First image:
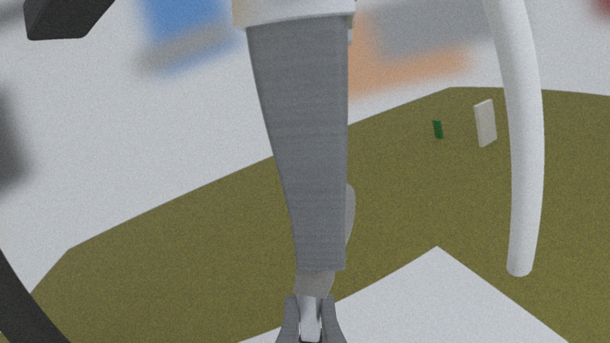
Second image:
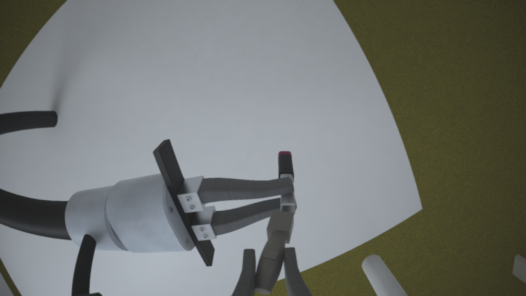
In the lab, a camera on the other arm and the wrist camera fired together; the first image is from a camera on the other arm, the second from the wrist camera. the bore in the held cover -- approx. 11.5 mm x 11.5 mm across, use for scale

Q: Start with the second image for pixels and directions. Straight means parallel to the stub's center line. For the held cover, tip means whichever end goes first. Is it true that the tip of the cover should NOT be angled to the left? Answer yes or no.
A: no
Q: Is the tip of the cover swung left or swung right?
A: It's swung right.
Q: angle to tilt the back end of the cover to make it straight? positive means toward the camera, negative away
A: +11°
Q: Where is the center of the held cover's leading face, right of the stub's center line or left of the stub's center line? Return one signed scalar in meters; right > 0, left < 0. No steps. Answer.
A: -0.004
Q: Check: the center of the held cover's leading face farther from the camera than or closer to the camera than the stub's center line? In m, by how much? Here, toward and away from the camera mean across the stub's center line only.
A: Farther, 0.002 m
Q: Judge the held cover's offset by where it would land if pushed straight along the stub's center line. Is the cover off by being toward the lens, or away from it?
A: Away from the lens, 2 mm.
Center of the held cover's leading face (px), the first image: [311, 282]
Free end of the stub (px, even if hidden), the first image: [308, 285]
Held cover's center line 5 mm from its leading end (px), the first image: [313, 276]
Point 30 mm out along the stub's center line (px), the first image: [306, 235]
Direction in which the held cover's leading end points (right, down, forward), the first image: [-0.14, 0.79, 0.60]
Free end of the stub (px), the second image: [288, 210]
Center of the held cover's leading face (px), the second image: [283, 217]
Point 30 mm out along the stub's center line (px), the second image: [289, 239]
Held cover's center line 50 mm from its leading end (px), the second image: [264, 282]
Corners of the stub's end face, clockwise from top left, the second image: [282, 205], [294, 205], [293, 214], [281, 214]
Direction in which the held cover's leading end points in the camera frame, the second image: [0.25, -0.57, 0.78]
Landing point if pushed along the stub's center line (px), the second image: [283, 212]
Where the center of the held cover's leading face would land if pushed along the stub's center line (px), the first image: [311, 291]
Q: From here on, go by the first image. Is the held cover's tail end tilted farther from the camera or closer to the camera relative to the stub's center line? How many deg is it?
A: Closer, 15 deg
